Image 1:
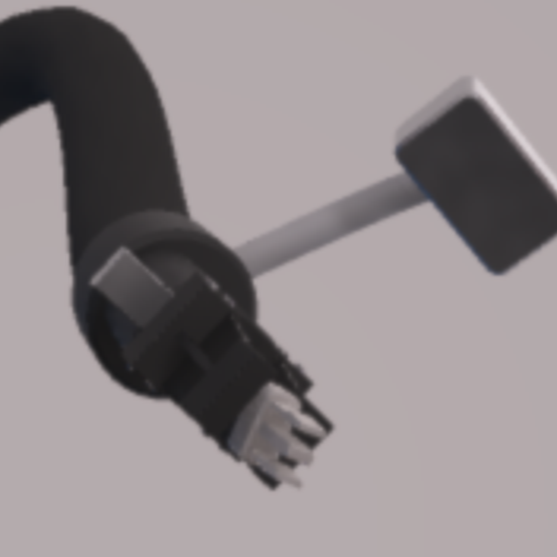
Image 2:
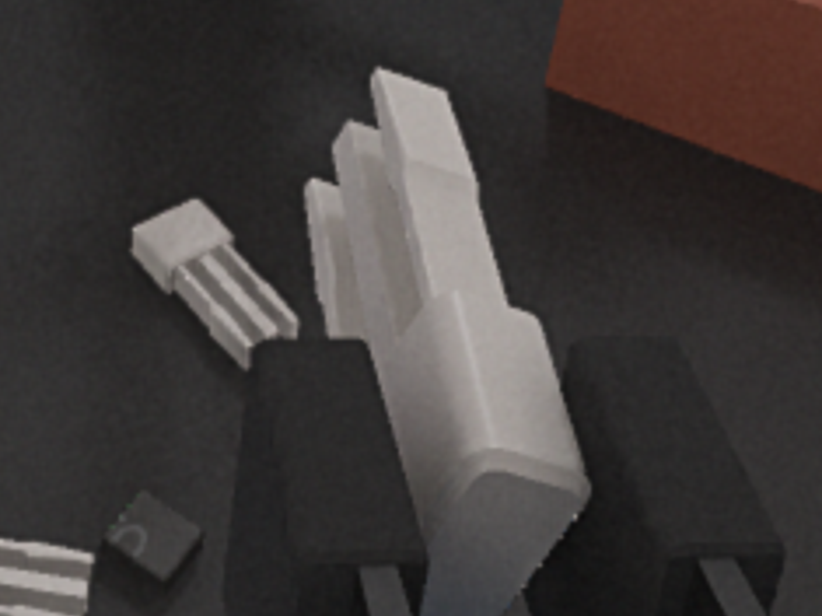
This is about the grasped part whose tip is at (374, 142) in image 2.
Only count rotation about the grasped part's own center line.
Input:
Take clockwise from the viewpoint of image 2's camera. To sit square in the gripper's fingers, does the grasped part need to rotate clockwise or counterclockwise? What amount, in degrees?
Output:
counterclockwise, 19°
